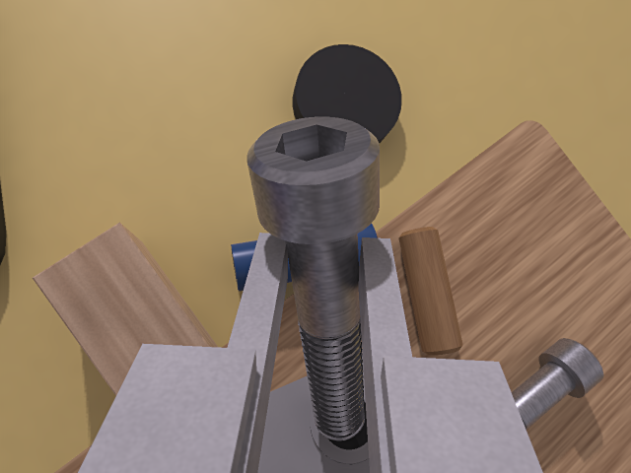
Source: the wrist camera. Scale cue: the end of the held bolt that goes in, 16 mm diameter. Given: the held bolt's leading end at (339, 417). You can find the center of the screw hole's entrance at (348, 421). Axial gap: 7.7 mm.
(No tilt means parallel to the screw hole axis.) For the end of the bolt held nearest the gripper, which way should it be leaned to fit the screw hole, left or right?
right
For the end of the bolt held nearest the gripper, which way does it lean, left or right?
left
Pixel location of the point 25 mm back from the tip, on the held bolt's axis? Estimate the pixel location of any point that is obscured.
(334, 368)
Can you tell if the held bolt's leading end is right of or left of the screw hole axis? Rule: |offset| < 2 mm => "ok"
Left
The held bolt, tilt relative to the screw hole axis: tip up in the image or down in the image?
Down
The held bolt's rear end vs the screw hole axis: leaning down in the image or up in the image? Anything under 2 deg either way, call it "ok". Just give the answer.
Up
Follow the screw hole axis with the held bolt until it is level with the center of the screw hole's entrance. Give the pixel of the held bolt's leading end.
(338, 422)
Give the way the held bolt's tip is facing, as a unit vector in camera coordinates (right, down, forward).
[0.09, 0.78, 0.62]
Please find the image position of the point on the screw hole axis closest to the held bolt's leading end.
(349, 416)
